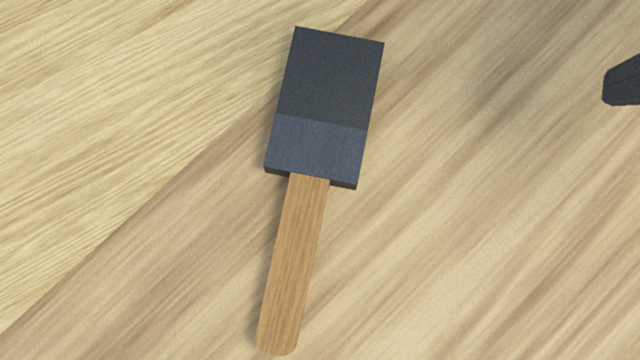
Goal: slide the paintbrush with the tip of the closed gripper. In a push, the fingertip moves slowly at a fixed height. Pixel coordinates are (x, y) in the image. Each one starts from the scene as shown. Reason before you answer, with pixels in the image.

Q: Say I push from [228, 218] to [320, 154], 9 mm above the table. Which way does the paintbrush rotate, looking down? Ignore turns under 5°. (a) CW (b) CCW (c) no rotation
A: Center of mass: [313, 163]
Looking along the push, its line passes 1 mm left of the center of mass.
That leaves almost no lever to turn it.
Answer: c

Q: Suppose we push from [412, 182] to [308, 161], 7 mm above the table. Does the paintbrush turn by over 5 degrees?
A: Center of mass: [313, 163]
The line of the push goes through the center of mass.
That leaves almost no lever to turn it.
Answer: No.
